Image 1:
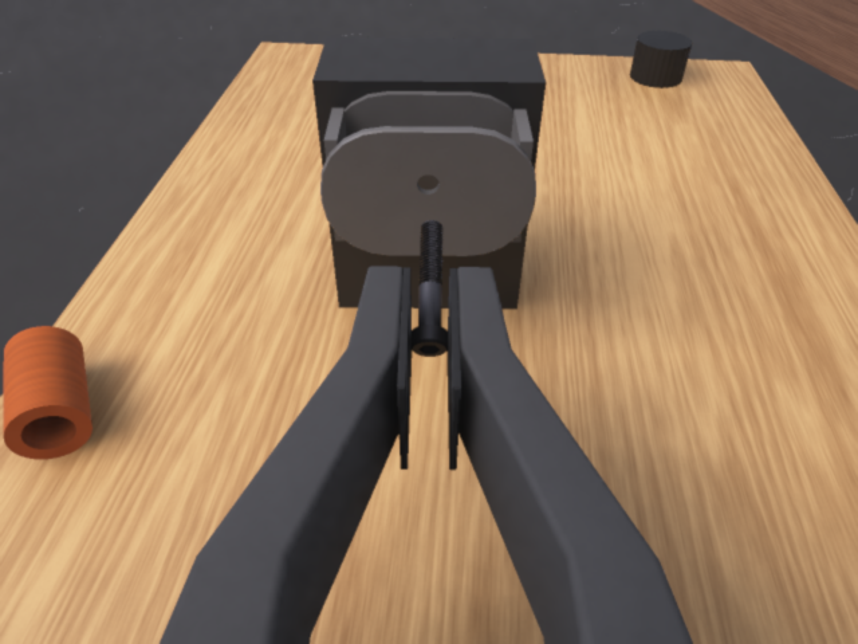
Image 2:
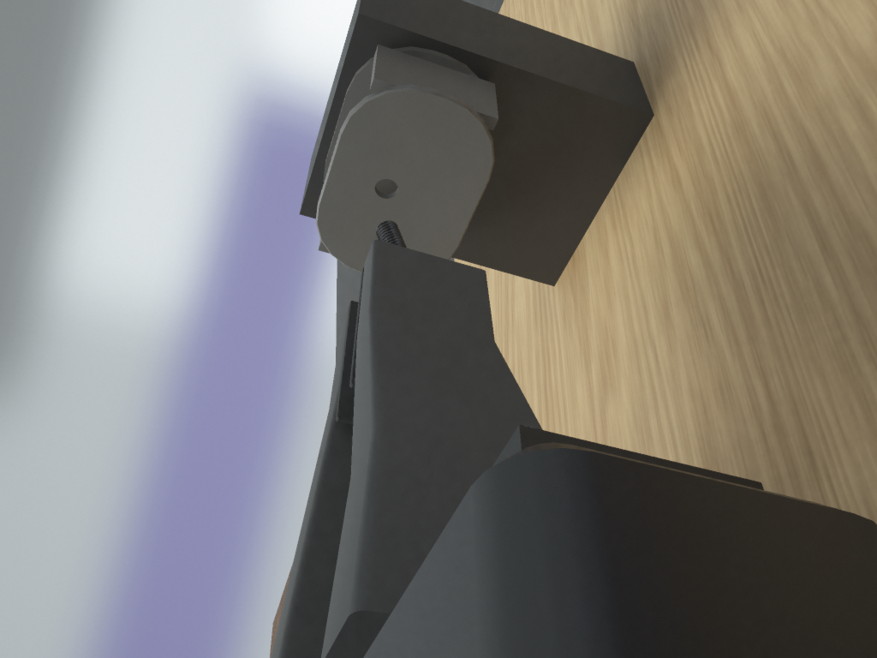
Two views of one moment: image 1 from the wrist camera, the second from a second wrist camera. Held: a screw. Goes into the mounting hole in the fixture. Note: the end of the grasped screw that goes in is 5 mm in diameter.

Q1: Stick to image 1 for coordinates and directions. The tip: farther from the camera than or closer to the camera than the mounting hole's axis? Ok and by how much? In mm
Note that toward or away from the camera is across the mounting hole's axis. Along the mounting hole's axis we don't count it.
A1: 0 mm
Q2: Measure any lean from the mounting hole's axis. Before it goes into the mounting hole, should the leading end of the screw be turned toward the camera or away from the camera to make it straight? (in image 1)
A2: away
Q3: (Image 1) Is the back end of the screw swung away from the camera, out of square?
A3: Yes
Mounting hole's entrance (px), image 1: (428, 184)
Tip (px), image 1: (431, 226)
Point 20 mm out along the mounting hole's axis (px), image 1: (427, 233)
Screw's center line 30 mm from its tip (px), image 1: (429, 349)
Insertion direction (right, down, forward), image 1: [0.01, -0.68, 0.73]
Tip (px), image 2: (386, 228)
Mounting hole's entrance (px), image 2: (386, 188)
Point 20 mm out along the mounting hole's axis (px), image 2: (382, 241)
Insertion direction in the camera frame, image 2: [0.00, -0.68, 0.74]
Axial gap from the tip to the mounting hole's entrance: 16 mm
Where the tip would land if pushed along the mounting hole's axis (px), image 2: (389, 186)
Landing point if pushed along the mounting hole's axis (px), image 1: (432, 186)
